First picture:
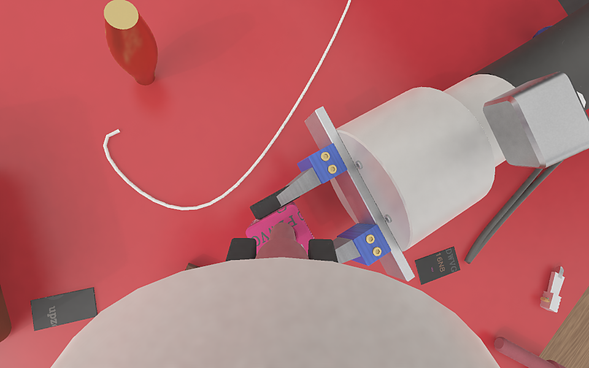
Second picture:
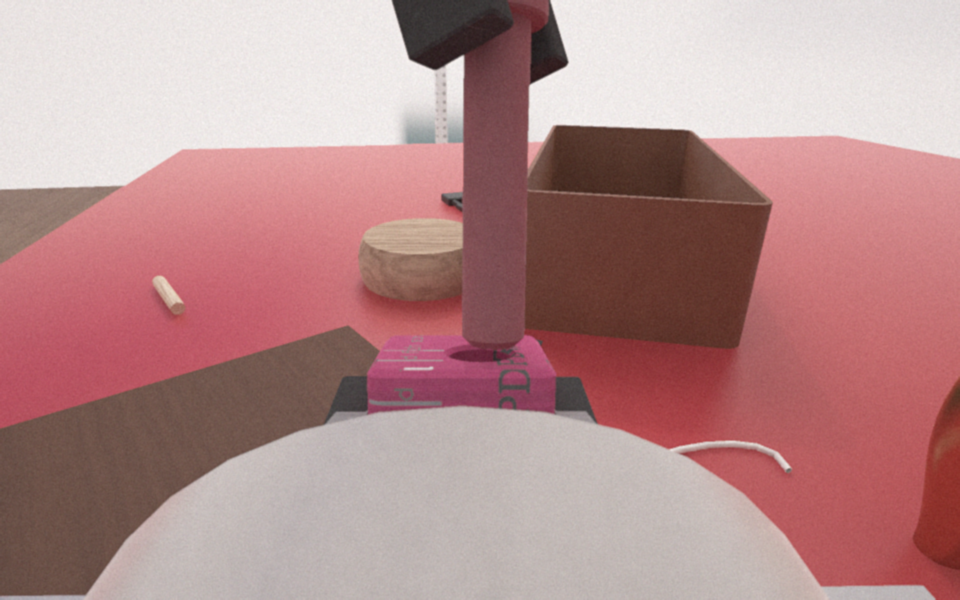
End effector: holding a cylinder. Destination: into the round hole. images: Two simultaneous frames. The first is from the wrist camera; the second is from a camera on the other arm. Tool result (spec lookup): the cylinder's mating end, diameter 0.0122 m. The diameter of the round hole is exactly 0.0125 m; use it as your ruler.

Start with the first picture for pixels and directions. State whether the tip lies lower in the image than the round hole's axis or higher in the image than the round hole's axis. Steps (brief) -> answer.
Tip at [282, 233], round hole at [284, 237]
Gap along the axis ≈ 1.8 mm
Pushed straight in, it lands at [282, 233]
Its miss has a component of 4.5 px toward the top of the picture
Scale that way ≈ 1.93 px/mm
Offset = 4.5 / 1.93 = 2.3 mm
Answer: higher
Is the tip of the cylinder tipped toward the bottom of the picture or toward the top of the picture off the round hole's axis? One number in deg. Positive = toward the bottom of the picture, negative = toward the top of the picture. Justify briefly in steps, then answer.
Tip at [282, 233]
30 mm back along its center line: [282, 246]
If it were straight, that would be at [282, 246]
The difference has a component of 0.0 px toward the top of the picture
At about 2.36 px/mm, that's 0.0 / 2.36 = 0.0 mm
Its back end leans asin(0.0 / 30) = 0° that way
Answer: 0
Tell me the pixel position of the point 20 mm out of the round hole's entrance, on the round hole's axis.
[284, 245]
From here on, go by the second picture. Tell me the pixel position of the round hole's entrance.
[479, 352]
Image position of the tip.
[492, 344]
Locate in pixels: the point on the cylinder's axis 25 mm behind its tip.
[494, 216]
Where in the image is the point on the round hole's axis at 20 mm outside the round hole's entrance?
[480, 251]
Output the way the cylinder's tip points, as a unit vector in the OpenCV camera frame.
[-0.01, 0.99, 0.16]
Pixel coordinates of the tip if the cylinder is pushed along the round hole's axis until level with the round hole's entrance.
[492, 353]
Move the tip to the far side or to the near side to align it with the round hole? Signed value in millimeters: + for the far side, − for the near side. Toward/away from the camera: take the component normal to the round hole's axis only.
+0.1
